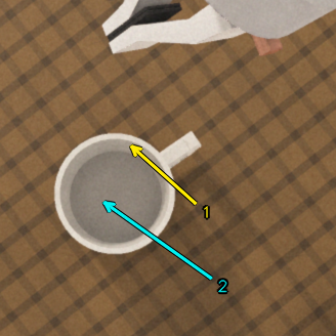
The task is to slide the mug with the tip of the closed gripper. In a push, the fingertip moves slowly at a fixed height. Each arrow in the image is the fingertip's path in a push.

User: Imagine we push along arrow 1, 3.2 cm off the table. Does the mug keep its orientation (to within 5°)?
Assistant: No.
